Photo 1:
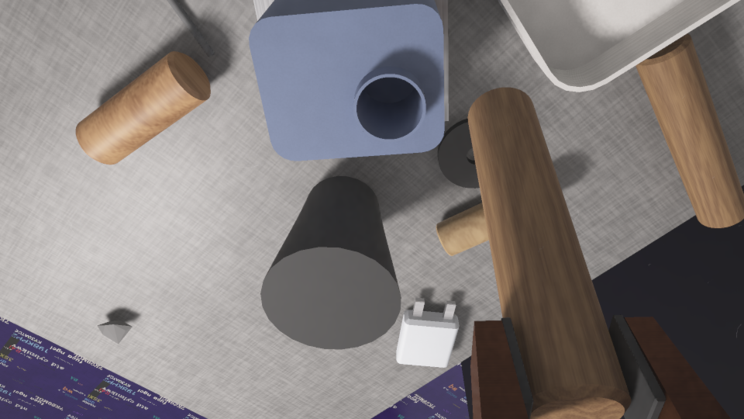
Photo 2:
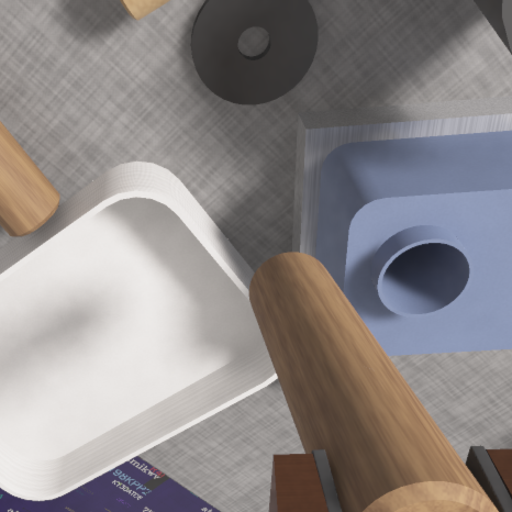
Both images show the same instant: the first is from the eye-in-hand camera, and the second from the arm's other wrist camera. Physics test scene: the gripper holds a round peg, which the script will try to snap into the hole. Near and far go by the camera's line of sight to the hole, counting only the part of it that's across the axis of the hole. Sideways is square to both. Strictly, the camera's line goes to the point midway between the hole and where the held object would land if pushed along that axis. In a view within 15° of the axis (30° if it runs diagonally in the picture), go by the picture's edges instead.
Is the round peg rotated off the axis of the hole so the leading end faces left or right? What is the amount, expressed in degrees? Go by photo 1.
Right, 4°
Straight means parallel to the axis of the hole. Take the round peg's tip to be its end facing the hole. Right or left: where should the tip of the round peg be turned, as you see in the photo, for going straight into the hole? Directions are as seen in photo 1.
left
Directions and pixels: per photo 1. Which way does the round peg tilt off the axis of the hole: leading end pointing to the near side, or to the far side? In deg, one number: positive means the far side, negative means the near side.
-12
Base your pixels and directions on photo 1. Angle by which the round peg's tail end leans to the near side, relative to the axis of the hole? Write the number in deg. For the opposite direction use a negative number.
-12
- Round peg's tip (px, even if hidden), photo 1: [499, 111]
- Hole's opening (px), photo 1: [389, 109]
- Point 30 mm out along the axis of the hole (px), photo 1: [390, 142]
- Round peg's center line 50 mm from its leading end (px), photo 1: [522, 202]
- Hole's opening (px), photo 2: [425, 279]
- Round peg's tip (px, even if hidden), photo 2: [288, 288]
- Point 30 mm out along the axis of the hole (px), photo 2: [458, 336]
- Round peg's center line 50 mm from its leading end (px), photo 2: [326, 359]
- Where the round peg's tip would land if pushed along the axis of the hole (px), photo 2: [286, 281]
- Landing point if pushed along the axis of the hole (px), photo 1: [497, 107]
